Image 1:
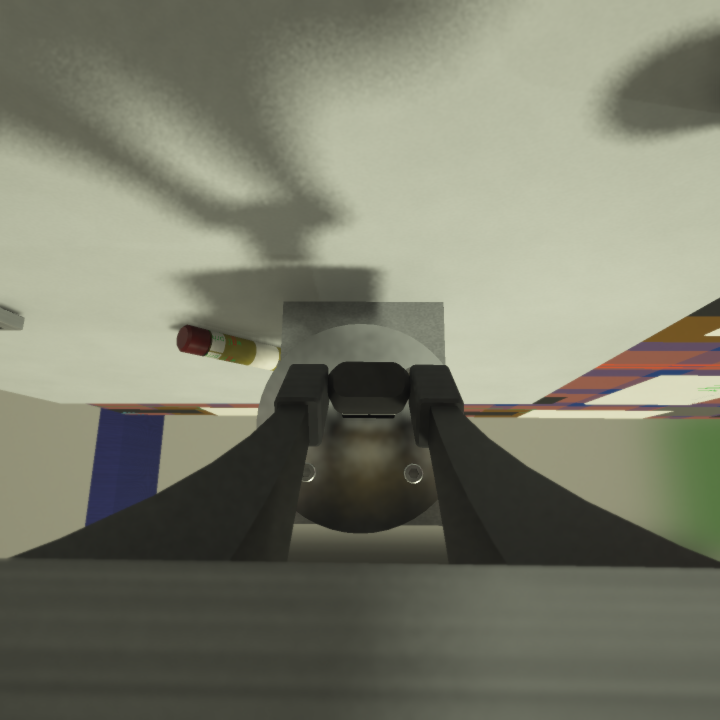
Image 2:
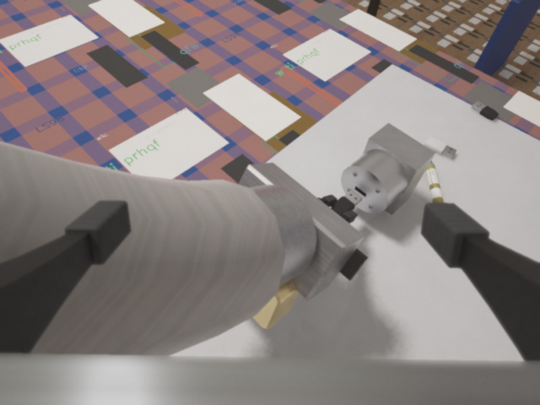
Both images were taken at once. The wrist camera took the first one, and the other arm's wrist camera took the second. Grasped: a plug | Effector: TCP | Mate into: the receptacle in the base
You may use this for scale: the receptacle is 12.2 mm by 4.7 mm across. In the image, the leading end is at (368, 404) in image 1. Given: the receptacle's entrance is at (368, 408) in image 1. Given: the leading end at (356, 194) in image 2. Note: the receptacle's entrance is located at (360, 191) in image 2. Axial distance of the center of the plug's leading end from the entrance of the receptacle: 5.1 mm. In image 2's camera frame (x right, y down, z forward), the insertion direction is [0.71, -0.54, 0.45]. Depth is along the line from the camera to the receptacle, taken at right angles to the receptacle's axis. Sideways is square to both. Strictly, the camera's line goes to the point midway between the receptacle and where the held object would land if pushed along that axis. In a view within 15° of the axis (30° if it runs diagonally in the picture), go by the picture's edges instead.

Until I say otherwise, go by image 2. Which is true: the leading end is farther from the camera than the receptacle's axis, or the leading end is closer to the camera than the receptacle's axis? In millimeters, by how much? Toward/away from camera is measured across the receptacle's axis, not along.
0.0 mm
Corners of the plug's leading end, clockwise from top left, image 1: (342, 394), (395, 395), (395, 415), (341, 414)
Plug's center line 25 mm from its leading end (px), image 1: (368, 384)
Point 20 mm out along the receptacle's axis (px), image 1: (368, 393)
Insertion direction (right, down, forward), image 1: [0.02, 0.24, 0.97]
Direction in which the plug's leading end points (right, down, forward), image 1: [0.02, 0.23, 0.97]
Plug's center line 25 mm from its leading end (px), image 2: (338, 210)
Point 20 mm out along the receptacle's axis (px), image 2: (346, 204)
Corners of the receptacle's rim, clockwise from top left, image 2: (355, 185), (366, 194), (365, 197), (354, 189)
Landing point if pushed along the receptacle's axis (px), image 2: (360, 191)
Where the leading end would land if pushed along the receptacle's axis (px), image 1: (368, 408)
